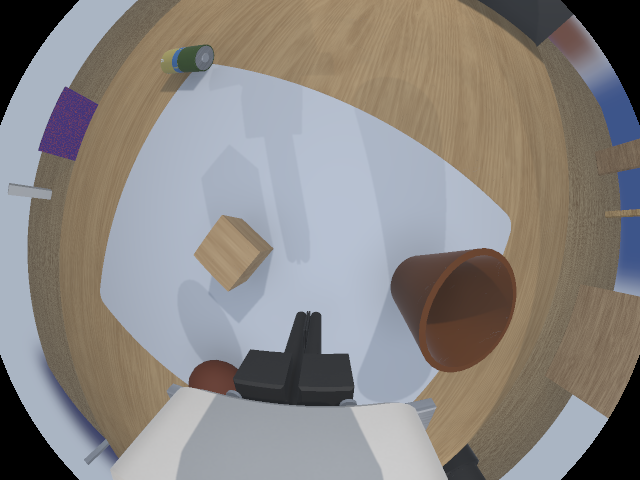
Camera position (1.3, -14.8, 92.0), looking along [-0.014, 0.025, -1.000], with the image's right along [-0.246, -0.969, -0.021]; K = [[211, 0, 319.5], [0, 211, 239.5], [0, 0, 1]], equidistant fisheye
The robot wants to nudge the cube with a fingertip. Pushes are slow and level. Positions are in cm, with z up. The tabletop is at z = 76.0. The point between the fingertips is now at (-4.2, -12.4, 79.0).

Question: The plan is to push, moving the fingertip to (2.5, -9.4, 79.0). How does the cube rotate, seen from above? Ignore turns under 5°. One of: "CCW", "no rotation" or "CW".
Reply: CCW

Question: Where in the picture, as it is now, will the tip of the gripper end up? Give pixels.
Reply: (239, 239)

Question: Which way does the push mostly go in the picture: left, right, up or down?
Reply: up

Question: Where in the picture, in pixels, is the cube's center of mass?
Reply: (234, 251)

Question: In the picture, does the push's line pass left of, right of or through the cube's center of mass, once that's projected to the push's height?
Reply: Right of it

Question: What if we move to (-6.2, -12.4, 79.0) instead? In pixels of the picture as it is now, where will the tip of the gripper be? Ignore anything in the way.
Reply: (316, 350)

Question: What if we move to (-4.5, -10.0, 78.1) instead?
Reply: (279, 331)

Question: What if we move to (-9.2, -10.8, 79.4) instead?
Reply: (305, 388)

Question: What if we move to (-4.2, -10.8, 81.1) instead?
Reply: (280, 346)
